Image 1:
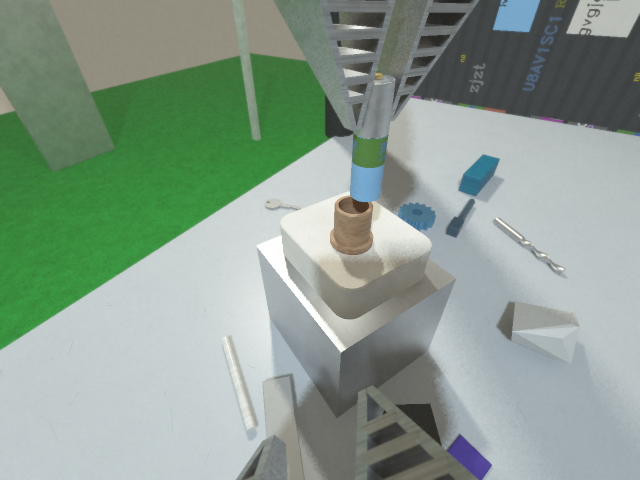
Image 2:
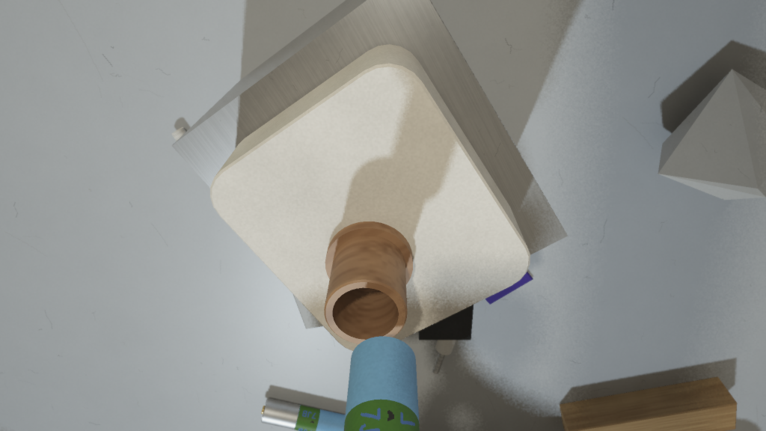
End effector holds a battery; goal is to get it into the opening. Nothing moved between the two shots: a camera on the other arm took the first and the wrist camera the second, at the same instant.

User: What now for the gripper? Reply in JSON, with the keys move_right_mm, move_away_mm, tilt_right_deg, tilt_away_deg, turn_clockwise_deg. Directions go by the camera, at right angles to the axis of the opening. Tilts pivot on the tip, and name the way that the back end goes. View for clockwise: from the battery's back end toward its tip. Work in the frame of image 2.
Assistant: {"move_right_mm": -4.5, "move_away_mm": -4.7, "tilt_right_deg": 0, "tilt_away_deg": 0, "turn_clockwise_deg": 0}
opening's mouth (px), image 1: (353, 205)
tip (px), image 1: (364, 194)
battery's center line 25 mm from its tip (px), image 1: (369, 143)
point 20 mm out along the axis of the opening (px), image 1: (356, 168)
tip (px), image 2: (383, 359)
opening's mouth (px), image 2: (365, 314)
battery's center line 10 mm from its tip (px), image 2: (382, 395)
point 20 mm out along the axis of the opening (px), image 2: (360, 380)
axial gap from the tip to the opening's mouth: 9.3 mm
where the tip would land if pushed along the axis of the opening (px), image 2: (384, 330)
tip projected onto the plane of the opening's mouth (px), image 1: (363, 210)
